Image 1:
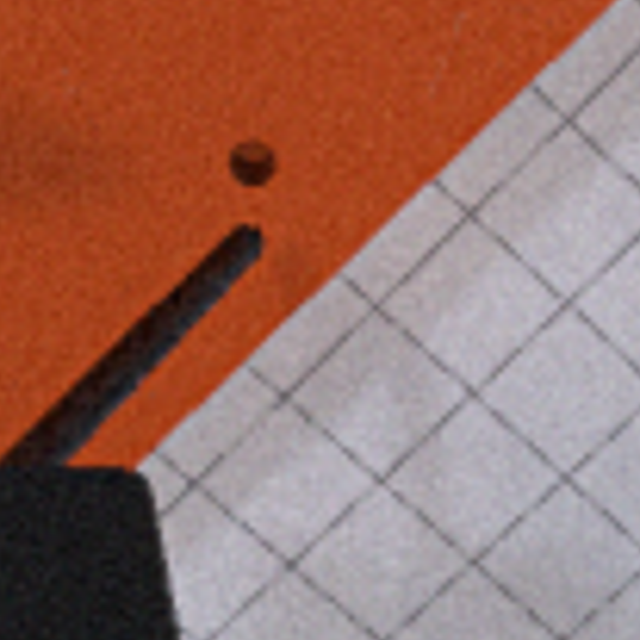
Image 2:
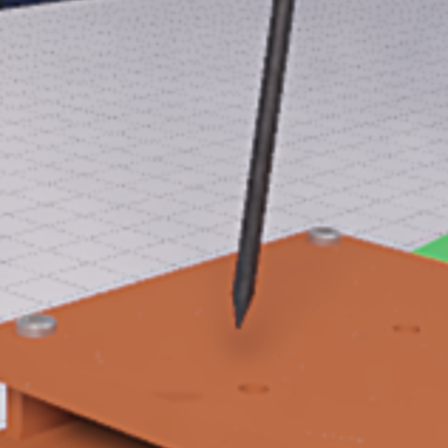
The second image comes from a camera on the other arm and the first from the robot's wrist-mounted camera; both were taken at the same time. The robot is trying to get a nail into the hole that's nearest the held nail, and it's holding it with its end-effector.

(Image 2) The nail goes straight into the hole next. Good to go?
Not yet. Tilt the nail's tail end 5 degrees to the left and 13 degrees toward the viewer, pivoting on its tip. Shift the nail 2 mm to the right and 1 mm away from the viewer. Then slide it straight in.
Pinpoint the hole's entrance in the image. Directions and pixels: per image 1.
[252, 163]
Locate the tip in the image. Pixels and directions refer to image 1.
[258, 229]
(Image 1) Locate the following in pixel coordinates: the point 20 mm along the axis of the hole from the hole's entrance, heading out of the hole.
[245, 258]
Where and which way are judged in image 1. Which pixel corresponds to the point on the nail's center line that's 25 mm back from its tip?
[167, 323]
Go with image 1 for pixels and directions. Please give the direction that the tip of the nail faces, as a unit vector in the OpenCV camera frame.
[0.38, -0.41, 0.83]
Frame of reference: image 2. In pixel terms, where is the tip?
[238, 329]
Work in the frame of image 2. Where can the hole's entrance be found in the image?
[253, 388]
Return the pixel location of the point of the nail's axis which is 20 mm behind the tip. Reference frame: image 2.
[260, 166]
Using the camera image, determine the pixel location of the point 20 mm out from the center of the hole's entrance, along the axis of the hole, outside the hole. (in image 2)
[262, 233]
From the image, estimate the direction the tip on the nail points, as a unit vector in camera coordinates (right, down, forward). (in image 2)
[-0.14, 0.99, 0.08]
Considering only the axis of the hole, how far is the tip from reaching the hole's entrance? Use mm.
8 mm
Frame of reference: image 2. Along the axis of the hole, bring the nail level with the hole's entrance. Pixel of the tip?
[234, 390]
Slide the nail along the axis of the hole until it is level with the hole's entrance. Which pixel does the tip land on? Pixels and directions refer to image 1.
[260, 193]
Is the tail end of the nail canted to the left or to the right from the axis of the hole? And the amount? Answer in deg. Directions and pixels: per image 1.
13 degrees left
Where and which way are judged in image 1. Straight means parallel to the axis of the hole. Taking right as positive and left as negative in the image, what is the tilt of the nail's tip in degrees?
13°
